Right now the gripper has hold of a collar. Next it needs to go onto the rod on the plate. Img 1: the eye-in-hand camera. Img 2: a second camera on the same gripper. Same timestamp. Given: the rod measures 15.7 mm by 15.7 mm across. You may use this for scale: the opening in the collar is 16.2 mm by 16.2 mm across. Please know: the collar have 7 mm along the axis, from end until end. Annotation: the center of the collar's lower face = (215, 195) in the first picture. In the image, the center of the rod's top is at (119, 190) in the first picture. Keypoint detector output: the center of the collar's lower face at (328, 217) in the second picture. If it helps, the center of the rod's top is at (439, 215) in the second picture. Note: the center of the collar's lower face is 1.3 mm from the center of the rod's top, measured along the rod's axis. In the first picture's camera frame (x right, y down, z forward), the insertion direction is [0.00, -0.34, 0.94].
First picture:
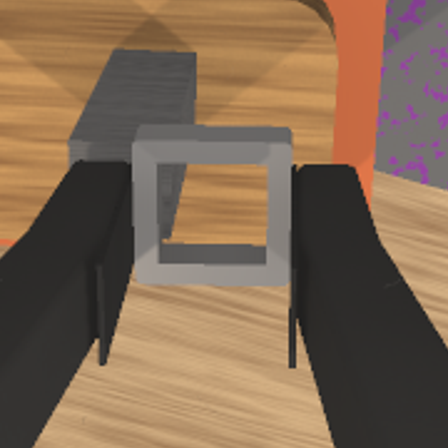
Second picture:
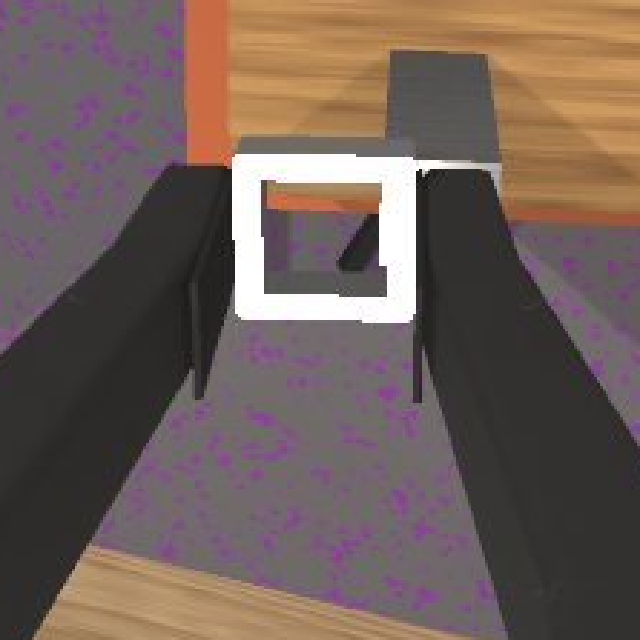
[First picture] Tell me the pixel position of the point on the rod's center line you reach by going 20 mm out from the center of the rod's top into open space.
(100, 247)
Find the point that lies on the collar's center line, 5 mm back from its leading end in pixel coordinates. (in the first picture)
(213, 209)
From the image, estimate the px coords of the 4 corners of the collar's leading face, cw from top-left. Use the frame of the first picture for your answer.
(137, 123), (292, 126), (289, 265), (141, 262)
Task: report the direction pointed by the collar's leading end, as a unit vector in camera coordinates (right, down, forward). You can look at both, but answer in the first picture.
[0.00, -0.34, 0.94]
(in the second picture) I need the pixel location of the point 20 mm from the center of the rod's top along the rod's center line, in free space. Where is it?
(441, 281)
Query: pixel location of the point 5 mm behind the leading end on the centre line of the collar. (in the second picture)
(326, 232)
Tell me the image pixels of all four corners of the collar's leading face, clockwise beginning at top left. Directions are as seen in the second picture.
(239, 134), (417, 137), (414, 296), (243, 293)
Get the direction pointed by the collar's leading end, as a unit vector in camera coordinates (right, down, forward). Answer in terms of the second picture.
[0.00, -0.34, 0.94]
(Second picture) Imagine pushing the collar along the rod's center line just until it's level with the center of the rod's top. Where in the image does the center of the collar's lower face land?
(329, 213)
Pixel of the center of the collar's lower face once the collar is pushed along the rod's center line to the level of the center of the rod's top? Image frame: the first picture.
(215, 192)
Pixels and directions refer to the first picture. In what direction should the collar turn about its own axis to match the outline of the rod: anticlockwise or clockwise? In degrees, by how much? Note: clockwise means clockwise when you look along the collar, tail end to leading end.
2° clockwise
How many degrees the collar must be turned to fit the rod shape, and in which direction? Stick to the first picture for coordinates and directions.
2° clockwise
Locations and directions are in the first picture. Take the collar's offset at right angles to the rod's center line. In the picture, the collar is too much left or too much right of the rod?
Too much right
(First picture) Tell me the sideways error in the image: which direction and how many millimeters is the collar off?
Right, 14 mm
